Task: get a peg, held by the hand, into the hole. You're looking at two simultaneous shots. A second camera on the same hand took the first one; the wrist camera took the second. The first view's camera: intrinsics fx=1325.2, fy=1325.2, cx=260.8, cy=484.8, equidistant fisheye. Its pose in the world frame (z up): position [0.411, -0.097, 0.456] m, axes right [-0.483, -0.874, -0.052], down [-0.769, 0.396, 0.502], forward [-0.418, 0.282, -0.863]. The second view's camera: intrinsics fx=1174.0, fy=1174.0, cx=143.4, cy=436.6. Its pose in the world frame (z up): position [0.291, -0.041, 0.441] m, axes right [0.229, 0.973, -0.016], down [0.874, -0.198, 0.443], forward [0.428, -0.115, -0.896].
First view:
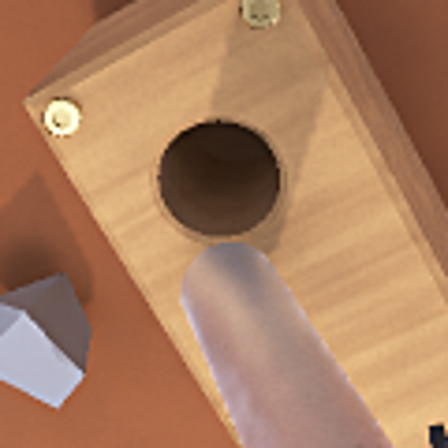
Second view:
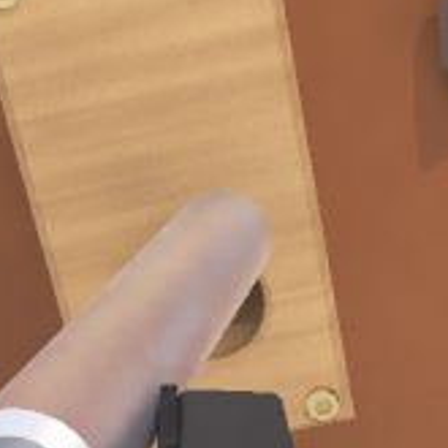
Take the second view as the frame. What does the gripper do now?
Swing the peg's tail end 14.1° right and 3.5° away from the camera, pivoting on its tip. Move the peg 4.5 mm left and 15.1 mm away from the camera. Then guide it straight in.
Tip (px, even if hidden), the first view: (227, 285)
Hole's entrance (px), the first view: (218, 181)
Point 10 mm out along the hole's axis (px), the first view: (213, 199)
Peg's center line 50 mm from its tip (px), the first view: (293, 406)
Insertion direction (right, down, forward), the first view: [0.05, -0.50, 0.86]
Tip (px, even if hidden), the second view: (225, 236)
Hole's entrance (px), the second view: (207, 309)
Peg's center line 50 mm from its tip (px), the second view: (145, 337)
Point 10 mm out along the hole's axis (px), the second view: (209, 329)
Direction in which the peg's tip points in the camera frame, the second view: [0.27, -0.41, 0.87]
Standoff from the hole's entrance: 7.9 mm
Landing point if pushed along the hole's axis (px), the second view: (223, 223)
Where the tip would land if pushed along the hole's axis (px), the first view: (231, 269)
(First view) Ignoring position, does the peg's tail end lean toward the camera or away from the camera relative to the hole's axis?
Toward
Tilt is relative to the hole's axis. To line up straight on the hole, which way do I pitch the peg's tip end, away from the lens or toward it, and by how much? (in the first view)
Toward the lens, 6.0°
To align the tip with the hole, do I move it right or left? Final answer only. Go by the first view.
Left
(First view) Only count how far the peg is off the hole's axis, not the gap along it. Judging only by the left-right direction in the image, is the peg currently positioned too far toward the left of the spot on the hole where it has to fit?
No
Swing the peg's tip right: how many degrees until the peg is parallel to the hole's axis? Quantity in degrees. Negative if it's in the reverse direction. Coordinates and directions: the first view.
13.3
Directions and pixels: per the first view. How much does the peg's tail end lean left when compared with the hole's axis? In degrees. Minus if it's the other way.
-13.3
